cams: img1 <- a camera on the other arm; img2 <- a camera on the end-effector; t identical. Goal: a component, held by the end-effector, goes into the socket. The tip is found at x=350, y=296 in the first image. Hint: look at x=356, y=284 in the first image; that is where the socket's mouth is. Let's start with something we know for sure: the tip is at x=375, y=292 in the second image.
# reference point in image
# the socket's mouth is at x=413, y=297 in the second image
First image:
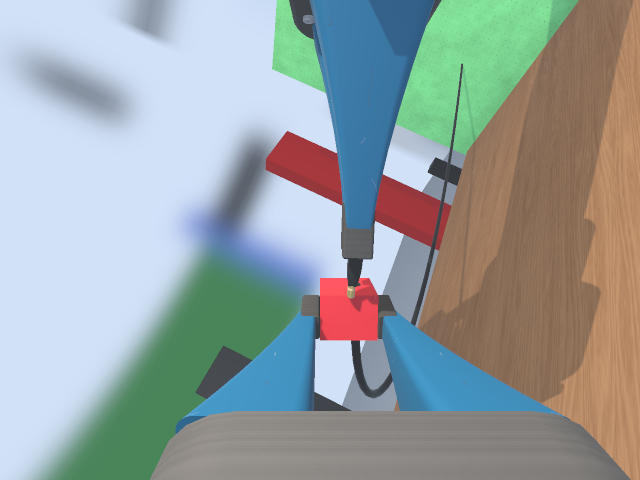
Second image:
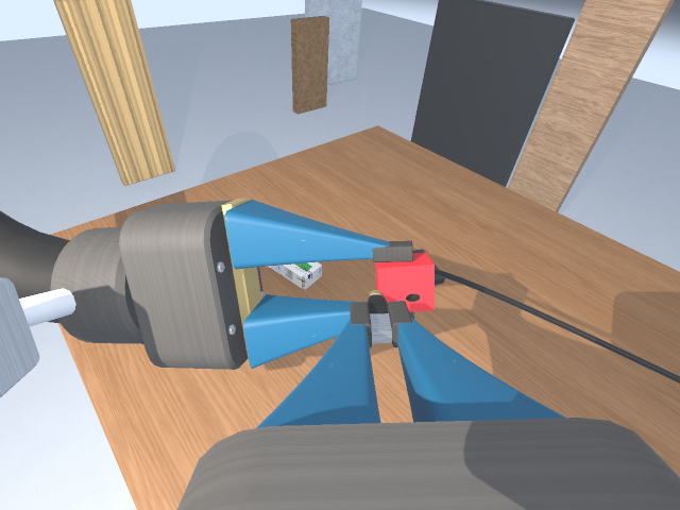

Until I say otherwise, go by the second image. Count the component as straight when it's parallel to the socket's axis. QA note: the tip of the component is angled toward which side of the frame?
Right

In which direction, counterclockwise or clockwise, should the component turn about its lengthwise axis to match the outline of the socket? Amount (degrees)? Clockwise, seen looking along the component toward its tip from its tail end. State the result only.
2 degrees counterclockwise

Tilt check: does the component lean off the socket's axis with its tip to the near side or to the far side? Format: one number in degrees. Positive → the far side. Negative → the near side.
-6

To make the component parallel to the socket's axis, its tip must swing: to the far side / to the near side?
far side

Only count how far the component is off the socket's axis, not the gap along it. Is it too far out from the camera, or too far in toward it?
Too far in toward the camera, 8 mm.

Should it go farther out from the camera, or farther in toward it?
Farther out from the camera, 8 mm.

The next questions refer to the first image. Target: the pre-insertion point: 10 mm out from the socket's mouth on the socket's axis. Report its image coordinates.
x=356, y=262

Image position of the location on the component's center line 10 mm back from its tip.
x=353, y=272

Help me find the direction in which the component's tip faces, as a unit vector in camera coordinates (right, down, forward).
[-0.11, 0.98, 0.17]

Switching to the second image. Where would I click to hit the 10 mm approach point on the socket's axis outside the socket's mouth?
x=416, y=306

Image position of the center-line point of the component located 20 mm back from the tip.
x=378, y=315

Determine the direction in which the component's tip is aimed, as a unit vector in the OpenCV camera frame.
[0.02, -0.40, 0.91]

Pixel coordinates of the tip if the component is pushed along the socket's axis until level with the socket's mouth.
x=375, y=292

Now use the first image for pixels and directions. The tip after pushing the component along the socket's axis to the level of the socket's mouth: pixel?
x=350, y=296
